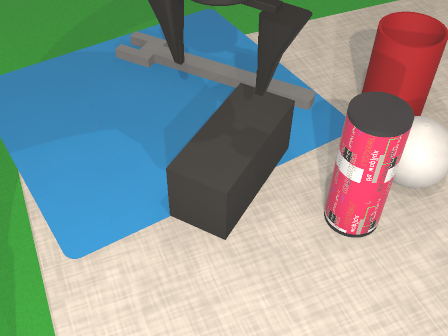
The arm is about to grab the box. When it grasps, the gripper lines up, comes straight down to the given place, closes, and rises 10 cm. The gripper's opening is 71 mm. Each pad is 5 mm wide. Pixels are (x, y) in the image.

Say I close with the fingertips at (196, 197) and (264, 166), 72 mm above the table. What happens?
The fingers miss it, and close on air.
